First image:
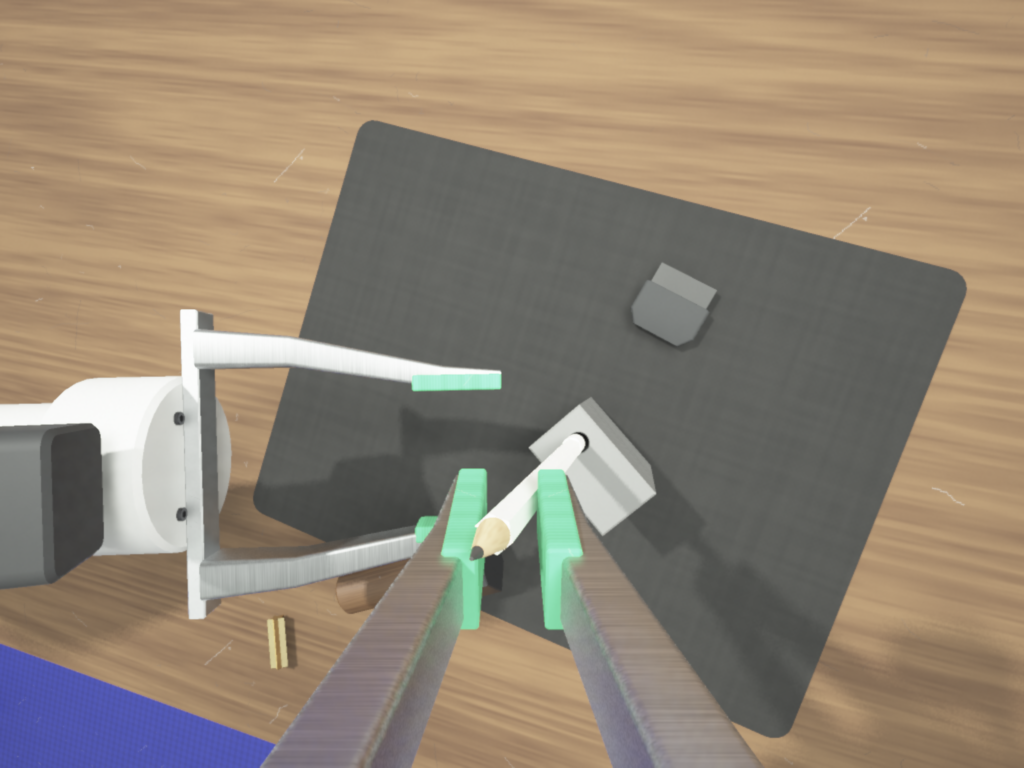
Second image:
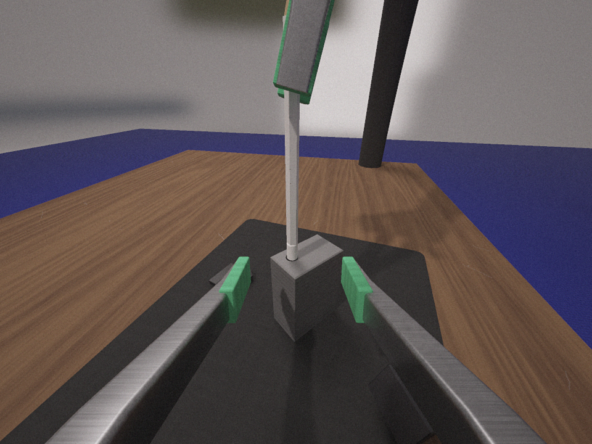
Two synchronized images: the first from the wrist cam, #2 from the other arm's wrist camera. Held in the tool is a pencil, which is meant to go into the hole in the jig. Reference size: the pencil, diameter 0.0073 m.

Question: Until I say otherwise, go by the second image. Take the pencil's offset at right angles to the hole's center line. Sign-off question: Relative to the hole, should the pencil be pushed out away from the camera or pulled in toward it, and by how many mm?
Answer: Out away from the camera, 1 mm
